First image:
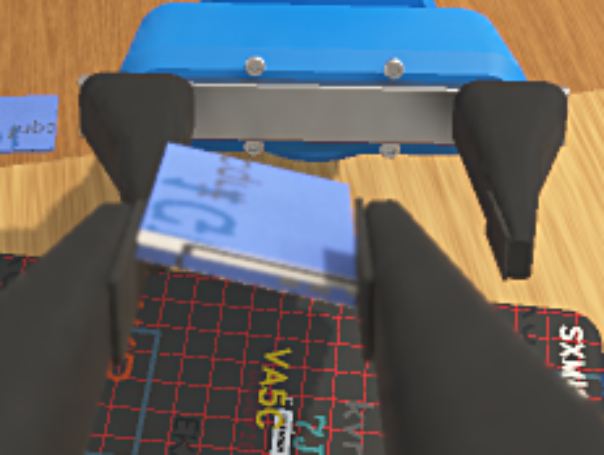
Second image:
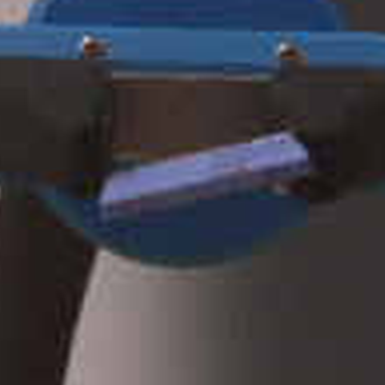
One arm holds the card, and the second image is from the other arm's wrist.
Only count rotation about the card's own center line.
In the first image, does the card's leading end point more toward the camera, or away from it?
Away
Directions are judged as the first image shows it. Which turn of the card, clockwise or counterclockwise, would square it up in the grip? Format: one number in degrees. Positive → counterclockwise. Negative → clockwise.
14
